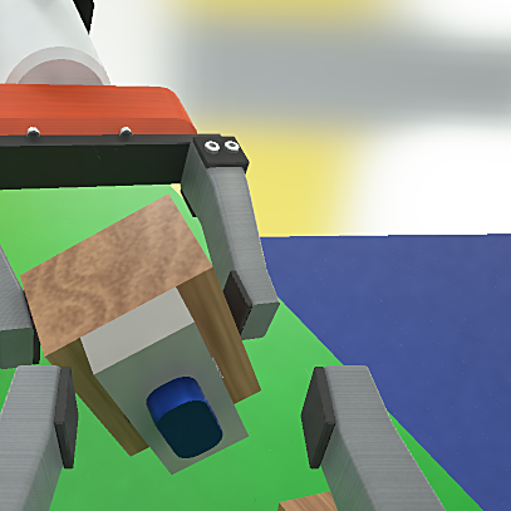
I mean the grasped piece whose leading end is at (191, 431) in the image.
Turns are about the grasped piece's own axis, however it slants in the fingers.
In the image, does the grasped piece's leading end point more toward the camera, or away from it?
toward
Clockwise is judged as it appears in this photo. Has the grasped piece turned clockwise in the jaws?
no
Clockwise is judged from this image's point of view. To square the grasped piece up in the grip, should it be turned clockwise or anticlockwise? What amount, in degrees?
30° clockwise
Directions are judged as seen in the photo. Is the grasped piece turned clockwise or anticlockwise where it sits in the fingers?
anticlockwise
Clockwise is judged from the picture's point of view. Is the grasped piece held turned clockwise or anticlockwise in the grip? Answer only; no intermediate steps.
anticlockwise
